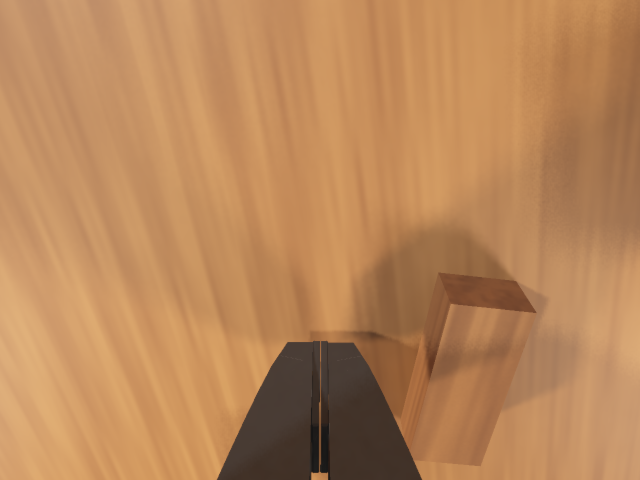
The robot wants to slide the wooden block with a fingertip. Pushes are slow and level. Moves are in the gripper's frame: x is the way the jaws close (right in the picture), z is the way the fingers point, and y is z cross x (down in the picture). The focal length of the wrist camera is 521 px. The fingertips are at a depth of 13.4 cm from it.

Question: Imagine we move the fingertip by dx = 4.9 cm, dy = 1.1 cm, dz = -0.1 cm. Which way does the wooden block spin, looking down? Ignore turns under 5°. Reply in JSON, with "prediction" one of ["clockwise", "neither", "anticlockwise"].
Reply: {"prediction": "anticlockwise"}

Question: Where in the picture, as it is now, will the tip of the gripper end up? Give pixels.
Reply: (503, 396)

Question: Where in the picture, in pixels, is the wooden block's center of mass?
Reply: (460, 373)

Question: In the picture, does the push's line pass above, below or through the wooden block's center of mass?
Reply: Below it
